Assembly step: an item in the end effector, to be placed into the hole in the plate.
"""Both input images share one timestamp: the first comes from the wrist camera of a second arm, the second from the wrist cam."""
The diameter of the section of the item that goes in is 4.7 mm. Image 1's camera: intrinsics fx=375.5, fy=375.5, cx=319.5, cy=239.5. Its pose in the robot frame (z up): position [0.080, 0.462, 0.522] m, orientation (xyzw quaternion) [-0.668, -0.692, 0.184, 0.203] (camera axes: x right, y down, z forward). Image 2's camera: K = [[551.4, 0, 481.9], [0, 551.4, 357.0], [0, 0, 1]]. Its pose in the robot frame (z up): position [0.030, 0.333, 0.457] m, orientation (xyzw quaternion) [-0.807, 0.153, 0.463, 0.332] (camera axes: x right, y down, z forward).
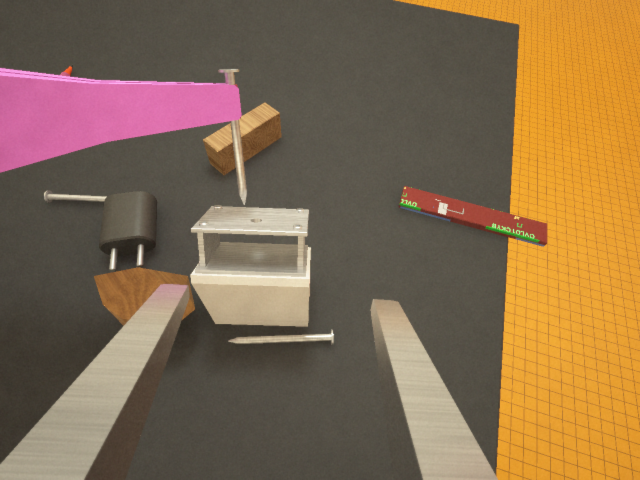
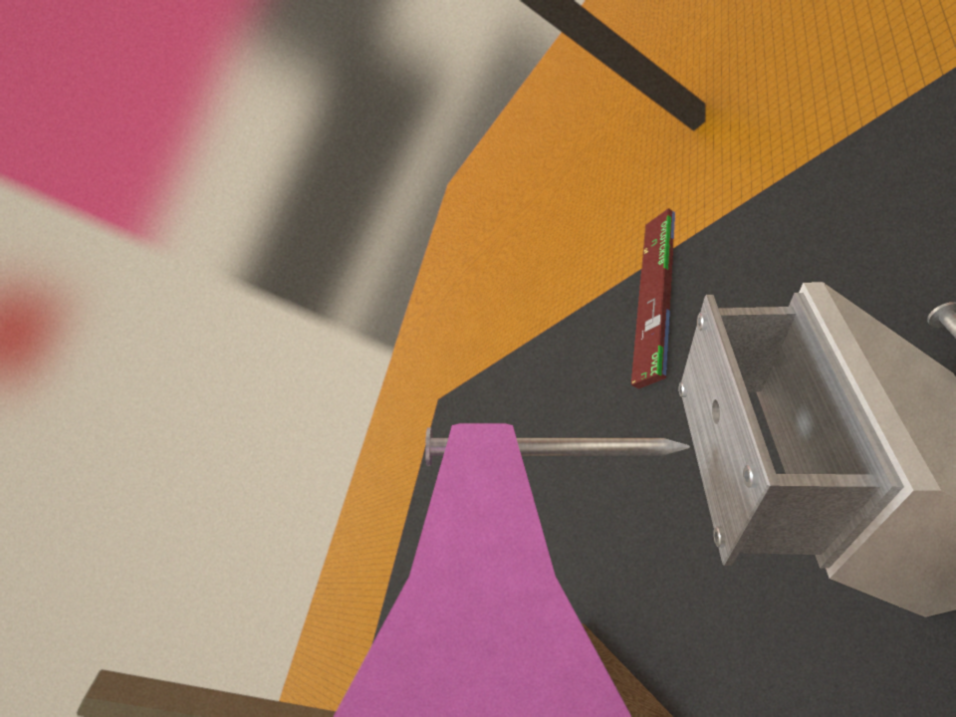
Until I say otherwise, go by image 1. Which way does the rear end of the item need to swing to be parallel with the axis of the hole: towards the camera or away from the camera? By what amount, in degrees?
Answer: away, 4°
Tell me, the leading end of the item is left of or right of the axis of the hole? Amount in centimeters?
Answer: left, 0.65 cm
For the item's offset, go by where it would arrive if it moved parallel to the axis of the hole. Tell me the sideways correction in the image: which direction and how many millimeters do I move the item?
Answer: Right, 6.5 mm
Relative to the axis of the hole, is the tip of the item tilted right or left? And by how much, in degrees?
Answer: right, 4°
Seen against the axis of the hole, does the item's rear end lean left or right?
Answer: left
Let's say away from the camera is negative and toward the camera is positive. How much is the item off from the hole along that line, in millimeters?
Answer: -6.9 mm
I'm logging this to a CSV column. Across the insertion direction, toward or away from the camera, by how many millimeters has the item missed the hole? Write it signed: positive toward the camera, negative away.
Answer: -6.9
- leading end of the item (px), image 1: (244, 204)
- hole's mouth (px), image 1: (256, 220)
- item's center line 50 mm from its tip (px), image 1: (233, 114)
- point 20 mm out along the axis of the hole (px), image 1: (255, 186)
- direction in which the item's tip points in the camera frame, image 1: [0.02, 0.89, 0.45]
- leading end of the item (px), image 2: (689, 446)
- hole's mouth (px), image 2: (715, 411)
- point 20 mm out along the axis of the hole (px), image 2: (640, 412)
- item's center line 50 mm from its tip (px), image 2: (505, 446)
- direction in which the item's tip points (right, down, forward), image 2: [1.00, 0.00, 0.00]
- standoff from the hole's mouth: 0.75 cm
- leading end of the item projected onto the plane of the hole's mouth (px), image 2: (717, 446)
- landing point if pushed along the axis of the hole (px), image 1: (244, 216)
